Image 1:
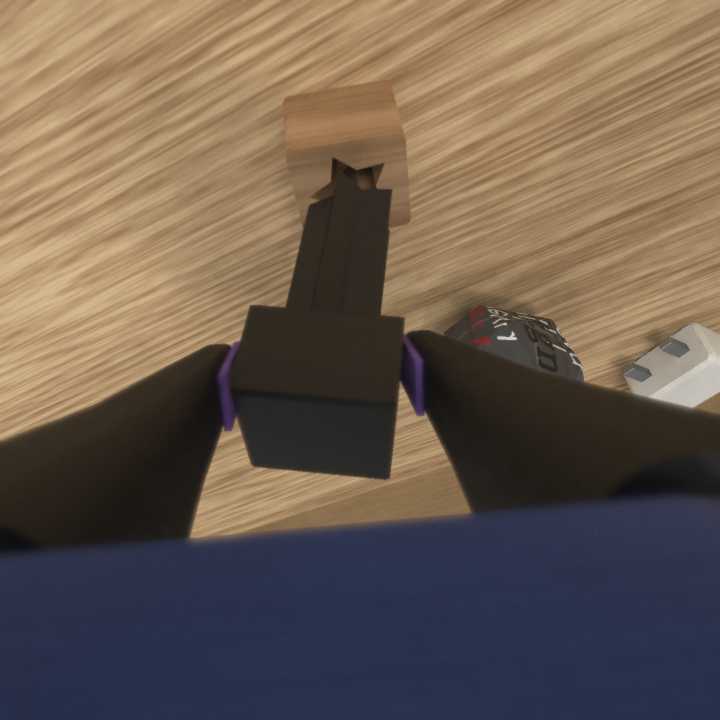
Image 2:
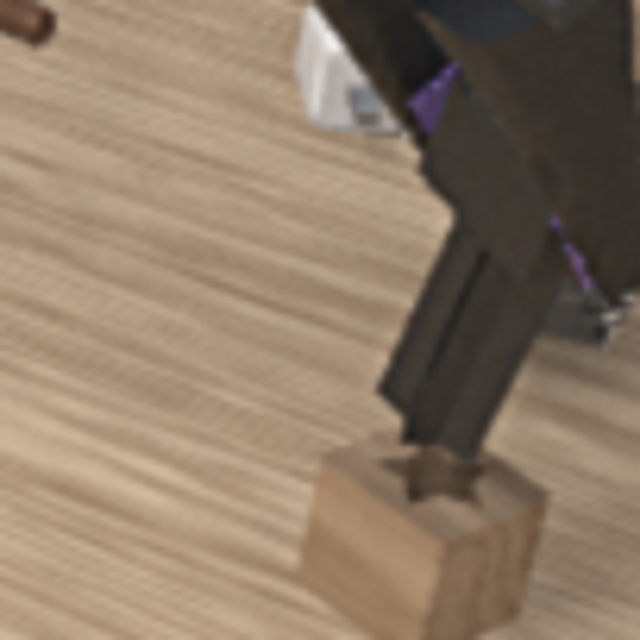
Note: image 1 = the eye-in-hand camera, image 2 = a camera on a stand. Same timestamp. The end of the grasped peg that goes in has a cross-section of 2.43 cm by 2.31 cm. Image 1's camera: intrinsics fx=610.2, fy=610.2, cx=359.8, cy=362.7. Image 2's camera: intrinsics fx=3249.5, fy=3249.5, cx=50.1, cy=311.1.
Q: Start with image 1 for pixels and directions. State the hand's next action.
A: Tilt the grasped peg's back end 12° right, pivoting on its tip. Roll it 7° counterclockwise, as seen from its back end. Shift the grasped peg 0.0048 m farther from the camera. Then push it straight in.

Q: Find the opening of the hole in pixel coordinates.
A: [352, 190]

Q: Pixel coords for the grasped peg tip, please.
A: [354, 208]

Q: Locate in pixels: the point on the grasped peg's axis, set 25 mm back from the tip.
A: [343, 272]

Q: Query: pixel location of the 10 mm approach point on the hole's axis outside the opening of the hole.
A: [355, 211]

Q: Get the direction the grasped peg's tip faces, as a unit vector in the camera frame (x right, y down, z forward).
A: [0.10, -0.81, 0.58]

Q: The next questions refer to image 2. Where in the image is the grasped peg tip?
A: [434, 420]

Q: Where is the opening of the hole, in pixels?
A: [435, 475]

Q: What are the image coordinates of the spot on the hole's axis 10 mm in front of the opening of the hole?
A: [445, 432]

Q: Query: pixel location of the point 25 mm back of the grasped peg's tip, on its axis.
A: [480, 324]

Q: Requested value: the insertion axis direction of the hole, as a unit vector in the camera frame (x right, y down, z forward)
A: [-0.13, 0.85, 0.50]

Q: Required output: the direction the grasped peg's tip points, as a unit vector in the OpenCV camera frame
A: [-0.27, 0.74, 0.61]

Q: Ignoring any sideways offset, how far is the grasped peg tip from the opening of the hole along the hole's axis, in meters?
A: 0.0144 m

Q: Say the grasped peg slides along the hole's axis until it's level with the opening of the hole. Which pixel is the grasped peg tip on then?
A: [419, 482]

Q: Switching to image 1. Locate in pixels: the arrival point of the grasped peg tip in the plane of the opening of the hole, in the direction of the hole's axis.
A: [349, 177]

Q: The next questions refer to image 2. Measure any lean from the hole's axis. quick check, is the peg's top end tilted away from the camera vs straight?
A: no
